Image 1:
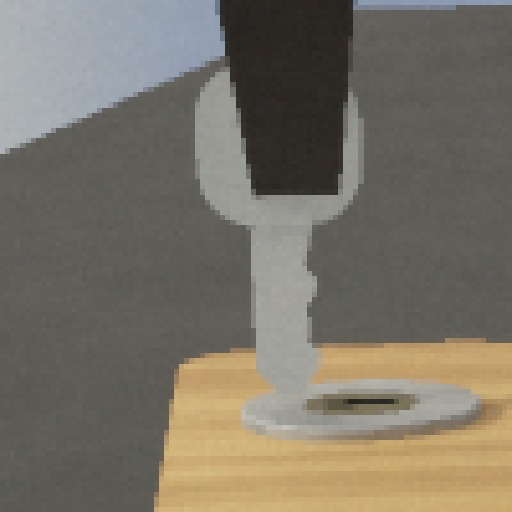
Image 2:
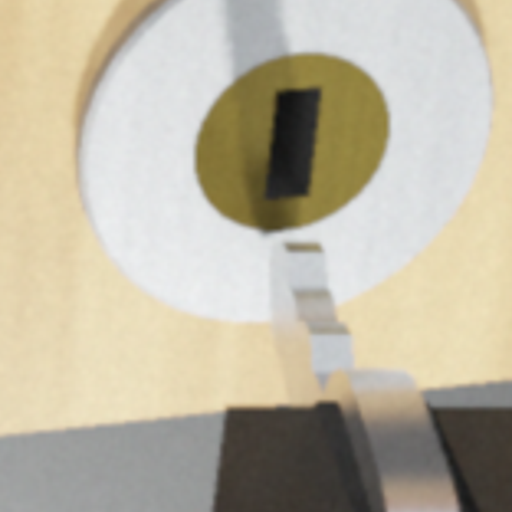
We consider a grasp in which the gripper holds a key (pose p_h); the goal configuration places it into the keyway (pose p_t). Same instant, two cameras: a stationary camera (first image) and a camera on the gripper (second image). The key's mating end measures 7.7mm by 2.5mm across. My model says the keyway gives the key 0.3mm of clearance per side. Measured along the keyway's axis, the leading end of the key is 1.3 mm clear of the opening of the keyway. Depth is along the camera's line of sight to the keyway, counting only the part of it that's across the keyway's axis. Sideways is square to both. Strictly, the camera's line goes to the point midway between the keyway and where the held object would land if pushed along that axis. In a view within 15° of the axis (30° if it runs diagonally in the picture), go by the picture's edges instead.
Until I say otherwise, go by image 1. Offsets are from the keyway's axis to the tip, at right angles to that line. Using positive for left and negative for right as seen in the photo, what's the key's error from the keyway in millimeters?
+8 mm

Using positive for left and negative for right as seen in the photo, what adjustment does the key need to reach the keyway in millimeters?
-8 mm

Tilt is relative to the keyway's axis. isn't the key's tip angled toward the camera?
yes

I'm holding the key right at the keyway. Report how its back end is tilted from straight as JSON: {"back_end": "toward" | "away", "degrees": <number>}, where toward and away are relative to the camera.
{"back_end": "away", "degrees": 9.9}
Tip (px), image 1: (291, 395)
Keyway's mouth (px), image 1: (361, 403)
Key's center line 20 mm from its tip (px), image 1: (282, 226)
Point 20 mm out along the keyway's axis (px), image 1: (353, 237)
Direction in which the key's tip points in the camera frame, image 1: [0.04, 1.00, 0.08]
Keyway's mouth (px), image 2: (292, 143)
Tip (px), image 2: (288, 259)
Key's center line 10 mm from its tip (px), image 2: (314, 350)
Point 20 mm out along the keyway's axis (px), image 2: (409, 322)
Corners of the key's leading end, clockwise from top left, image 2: (271, 244), (309, 245), (305, 274), (268, 273)
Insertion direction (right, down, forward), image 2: [-0.21, -0.41, 0.89]
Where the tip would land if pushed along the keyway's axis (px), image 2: (281, 248)
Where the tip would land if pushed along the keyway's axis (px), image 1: (292, 406)

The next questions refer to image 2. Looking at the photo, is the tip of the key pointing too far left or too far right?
It's pointing too far right.
